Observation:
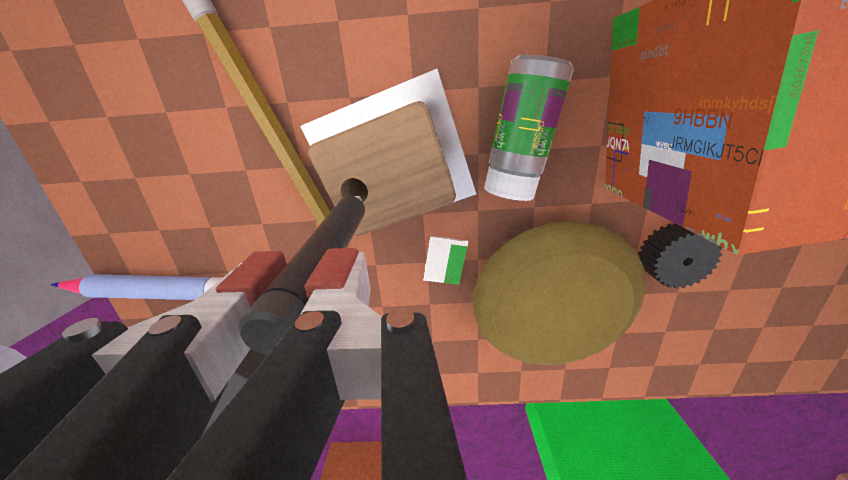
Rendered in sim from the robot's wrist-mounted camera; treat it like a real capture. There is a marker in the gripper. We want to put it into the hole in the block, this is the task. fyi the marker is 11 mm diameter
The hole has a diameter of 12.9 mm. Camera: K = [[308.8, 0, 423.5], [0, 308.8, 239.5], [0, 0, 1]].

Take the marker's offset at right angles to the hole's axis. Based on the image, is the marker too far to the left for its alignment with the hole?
No
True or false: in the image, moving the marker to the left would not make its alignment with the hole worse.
True
